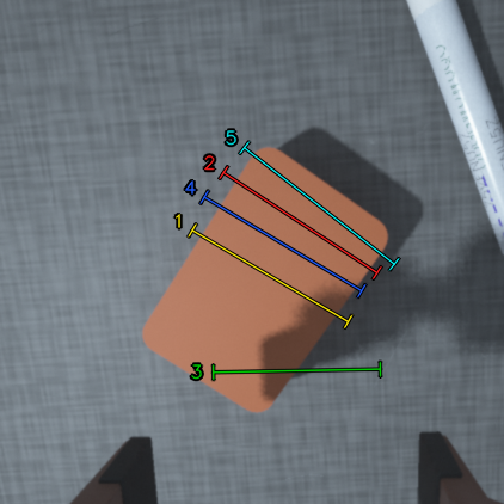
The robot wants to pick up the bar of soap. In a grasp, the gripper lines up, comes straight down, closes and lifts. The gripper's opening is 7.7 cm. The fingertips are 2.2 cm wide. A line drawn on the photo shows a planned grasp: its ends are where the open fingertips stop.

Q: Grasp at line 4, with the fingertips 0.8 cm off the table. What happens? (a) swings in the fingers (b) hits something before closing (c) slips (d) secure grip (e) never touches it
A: d
